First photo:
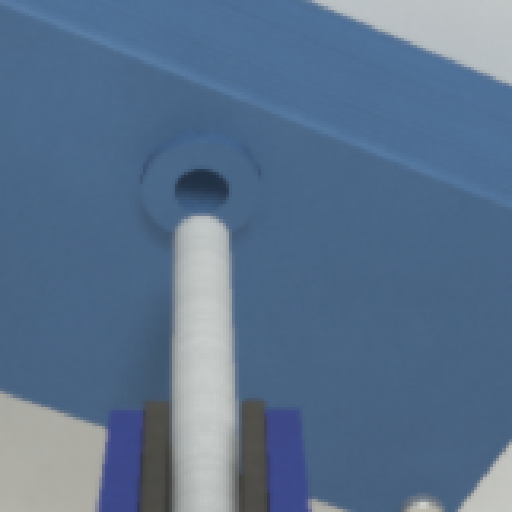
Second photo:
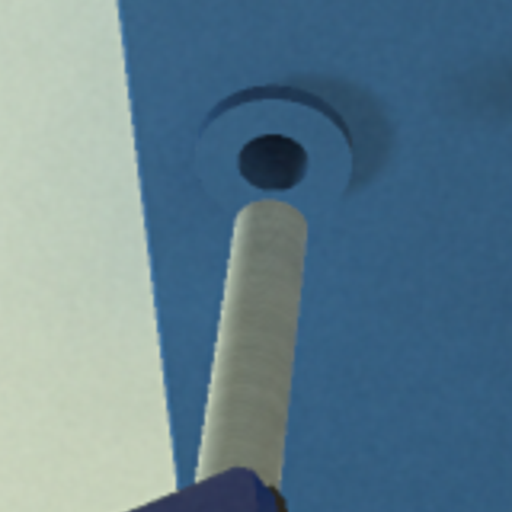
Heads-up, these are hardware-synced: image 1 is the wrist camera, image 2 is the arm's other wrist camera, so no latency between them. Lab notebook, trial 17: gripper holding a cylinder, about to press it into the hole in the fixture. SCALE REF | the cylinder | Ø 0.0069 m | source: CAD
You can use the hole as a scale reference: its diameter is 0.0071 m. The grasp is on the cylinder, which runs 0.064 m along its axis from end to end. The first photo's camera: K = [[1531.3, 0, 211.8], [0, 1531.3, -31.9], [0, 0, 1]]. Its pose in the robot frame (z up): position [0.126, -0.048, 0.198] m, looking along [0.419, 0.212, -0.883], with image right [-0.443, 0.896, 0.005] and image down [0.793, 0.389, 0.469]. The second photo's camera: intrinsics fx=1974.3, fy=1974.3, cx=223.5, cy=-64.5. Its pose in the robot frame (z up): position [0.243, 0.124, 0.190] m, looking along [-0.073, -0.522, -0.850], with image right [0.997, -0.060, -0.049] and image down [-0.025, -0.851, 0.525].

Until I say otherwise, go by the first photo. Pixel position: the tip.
[201, 239]
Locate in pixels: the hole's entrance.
[201, 191]
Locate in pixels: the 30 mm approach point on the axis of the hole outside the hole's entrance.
[201, 350]
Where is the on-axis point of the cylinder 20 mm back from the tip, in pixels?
[203, 342]
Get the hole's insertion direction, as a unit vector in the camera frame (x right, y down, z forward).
[0.00, -0.47, 0.88]
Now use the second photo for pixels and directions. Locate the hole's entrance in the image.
[273, 163]
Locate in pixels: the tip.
[271, 227]
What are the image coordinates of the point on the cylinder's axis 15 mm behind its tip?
[256, 341]
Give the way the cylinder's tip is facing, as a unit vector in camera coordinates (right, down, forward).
[0.11, -0.54, 0.83]
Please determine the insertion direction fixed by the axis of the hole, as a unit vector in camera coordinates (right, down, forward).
[0.05, -0.52, 0.85]
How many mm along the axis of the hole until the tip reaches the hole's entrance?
10 mm
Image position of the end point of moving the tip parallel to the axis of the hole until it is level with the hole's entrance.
[274, 162]
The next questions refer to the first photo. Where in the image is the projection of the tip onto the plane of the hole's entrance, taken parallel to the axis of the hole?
[201, 191]
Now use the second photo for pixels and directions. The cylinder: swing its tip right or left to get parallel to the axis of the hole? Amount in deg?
Left, 3°
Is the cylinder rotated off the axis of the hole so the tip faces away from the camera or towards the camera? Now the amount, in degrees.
Towards, 1°
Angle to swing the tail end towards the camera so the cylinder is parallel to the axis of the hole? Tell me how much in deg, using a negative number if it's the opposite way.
1
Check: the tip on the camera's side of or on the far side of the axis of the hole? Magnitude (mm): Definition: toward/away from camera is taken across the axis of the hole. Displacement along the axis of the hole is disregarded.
0 mm
